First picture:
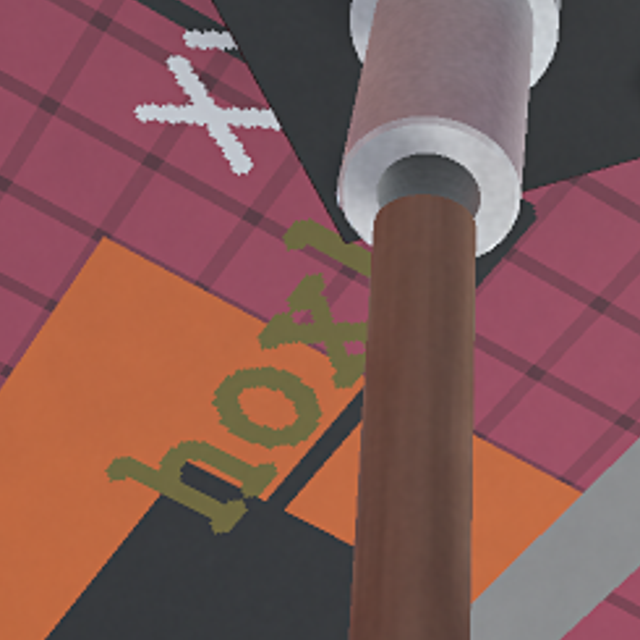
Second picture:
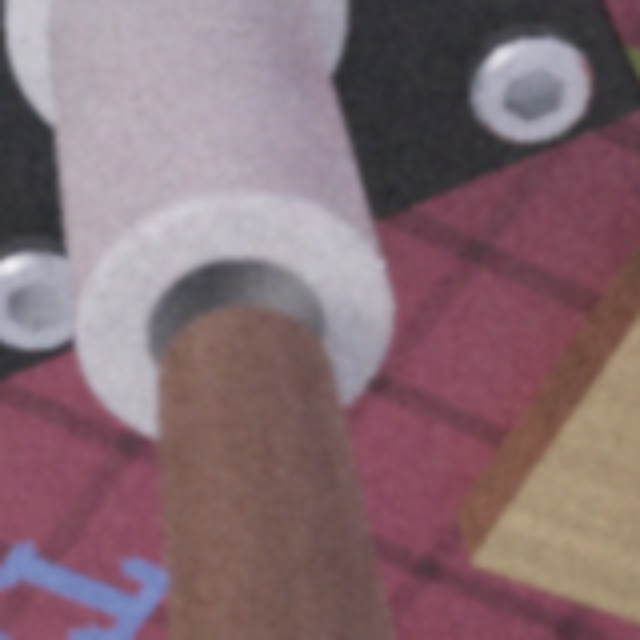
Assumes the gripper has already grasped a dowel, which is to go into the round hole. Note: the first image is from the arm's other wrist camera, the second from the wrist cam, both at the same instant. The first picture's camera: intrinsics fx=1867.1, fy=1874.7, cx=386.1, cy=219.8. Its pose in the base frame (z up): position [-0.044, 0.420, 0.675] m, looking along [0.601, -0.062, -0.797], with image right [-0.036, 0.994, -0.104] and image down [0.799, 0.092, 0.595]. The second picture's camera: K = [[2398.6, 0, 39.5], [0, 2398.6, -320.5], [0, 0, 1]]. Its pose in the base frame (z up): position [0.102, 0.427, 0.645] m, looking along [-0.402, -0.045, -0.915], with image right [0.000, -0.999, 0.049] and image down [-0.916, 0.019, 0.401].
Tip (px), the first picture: [424, 227]
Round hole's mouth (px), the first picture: [428, 196]
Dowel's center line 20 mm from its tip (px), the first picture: [415, 469]
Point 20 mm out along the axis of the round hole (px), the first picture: [401, 378]
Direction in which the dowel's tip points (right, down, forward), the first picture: [0.04, -0.78, 0.63]
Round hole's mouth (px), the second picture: [235, 331]
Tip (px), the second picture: [246, 390]
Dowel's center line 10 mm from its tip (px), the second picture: [263, 516]
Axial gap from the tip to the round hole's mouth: 3.7 mm
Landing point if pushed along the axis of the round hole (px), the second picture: [234, 330]
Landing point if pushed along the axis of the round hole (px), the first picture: [429, 196]
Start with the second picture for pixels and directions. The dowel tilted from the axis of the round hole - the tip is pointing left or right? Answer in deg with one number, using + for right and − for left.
+1
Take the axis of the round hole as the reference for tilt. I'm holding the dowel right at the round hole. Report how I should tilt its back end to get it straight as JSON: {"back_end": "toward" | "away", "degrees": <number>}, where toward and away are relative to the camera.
{"back_end": "away", "degrees": 15}
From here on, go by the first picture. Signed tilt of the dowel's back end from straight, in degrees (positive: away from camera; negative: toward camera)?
+14°
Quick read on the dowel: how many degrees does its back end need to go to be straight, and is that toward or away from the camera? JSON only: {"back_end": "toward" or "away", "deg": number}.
{"back_end": "toward", "deg": 14}
